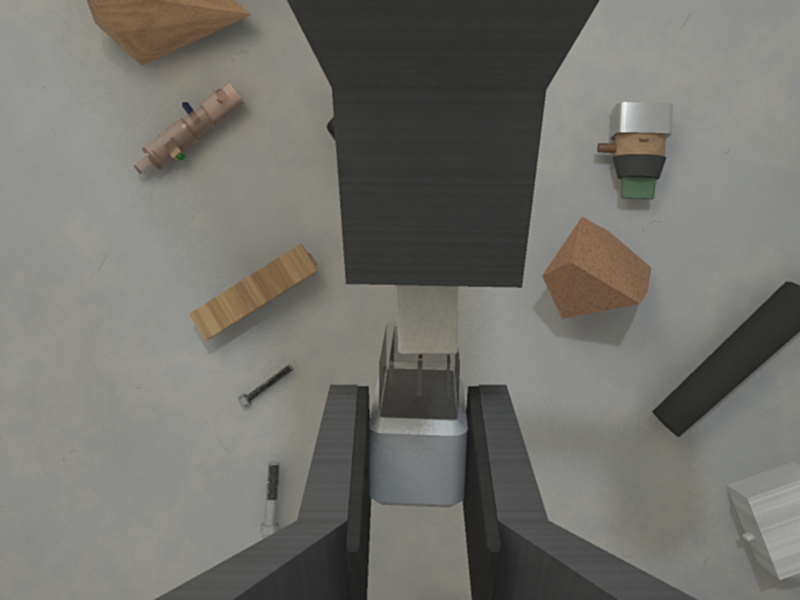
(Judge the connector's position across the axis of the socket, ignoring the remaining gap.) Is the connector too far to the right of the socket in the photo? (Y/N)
Y

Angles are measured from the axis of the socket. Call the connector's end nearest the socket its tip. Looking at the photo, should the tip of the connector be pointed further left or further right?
It should be pointed further left.

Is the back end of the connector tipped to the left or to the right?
left

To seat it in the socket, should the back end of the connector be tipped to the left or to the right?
right

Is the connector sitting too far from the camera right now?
No

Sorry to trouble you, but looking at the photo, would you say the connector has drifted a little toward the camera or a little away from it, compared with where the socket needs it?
toward
